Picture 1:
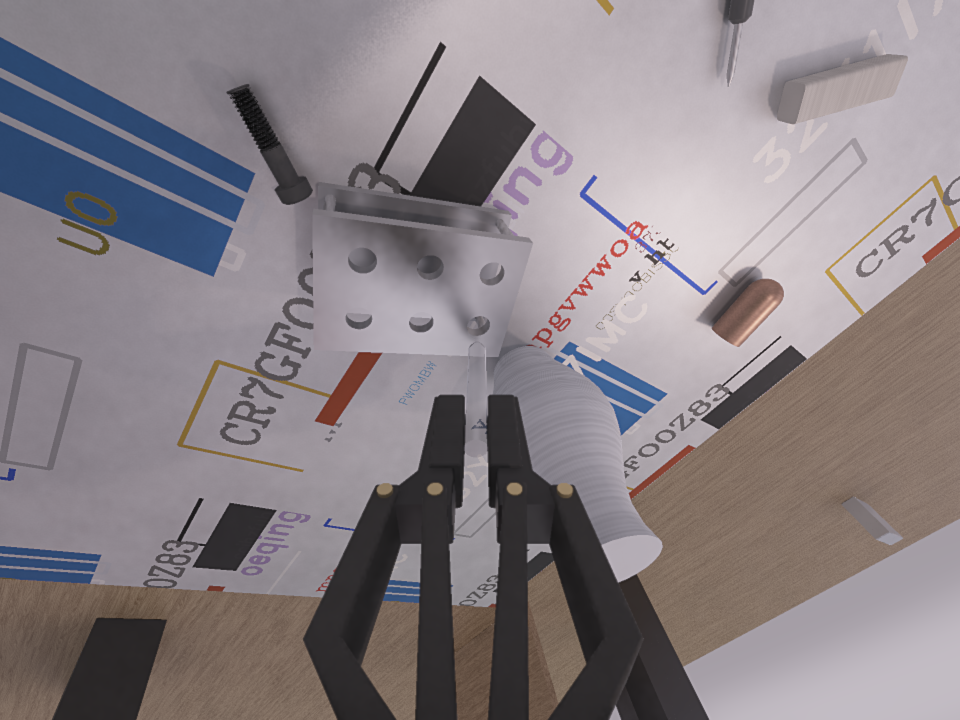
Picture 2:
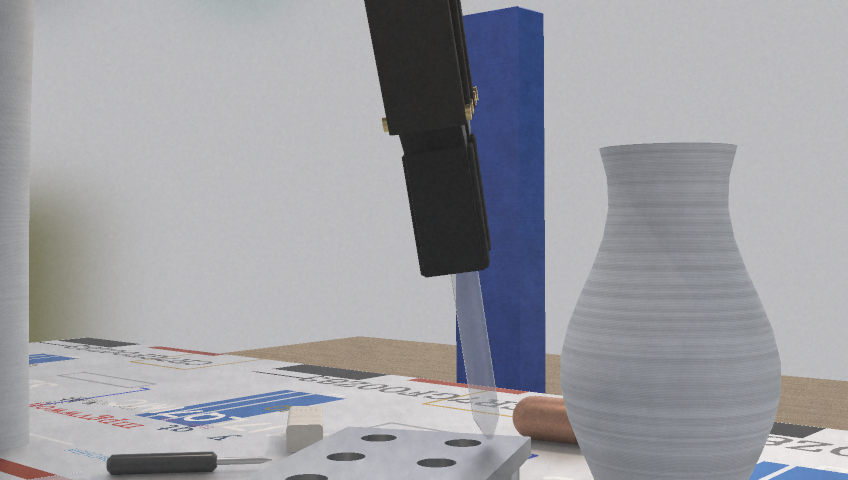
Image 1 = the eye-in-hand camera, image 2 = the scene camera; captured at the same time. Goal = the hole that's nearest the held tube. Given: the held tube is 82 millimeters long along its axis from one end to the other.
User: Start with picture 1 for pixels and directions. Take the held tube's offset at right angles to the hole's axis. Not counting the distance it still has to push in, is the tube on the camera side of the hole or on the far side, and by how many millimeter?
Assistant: On the far side, 8 mm.

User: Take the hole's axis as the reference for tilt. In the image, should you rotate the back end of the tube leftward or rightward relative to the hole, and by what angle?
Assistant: Rightward, 10.0°

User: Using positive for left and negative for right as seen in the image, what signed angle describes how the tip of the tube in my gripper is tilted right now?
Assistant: -10.0°

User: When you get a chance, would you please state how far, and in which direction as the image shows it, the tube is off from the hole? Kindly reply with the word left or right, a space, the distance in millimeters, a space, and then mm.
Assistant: left 4 mm

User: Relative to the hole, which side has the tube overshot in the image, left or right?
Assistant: Left

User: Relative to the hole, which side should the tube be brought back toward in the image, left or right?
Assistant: Right

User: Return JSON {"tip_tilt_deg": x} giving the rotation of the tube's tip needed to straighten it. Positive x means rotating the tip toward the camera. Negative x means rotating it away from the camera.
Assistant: {"tip_tilt_deg": 10.9}

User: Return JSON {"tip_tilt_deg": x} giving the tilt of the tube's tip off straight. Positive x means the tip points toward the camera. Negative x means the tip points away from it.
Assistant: {"tip_tilt_deg": -10.9}

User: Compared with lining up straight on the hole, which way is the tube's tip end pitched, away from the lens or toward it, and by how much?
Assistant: Away from the lens, 10.9°
